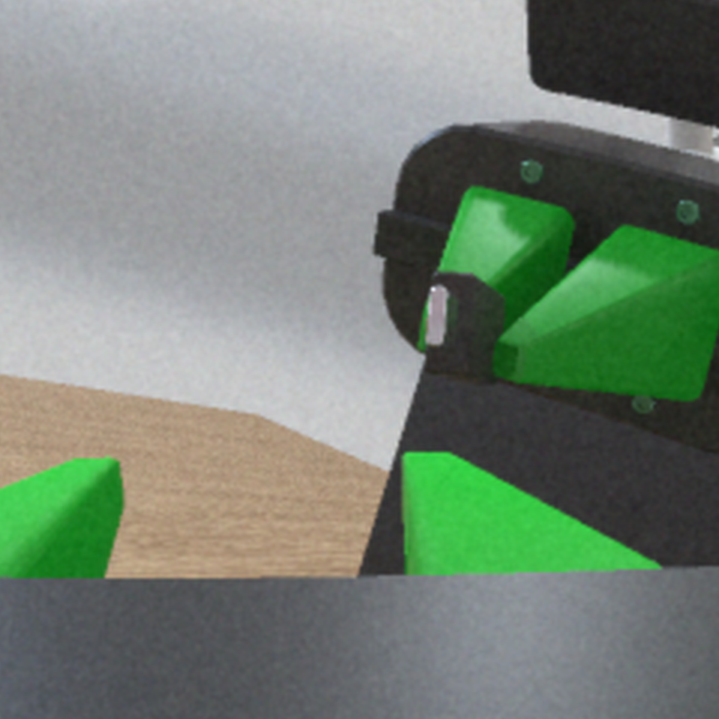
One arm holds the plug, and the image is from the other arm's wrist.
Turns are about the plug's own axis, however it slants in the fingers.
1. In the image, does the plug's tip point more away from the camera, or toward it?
Toward

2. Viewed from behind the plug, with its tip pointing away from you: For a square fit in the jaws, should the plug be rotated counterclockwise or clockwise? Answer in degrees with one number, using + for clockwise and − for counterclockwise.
-13
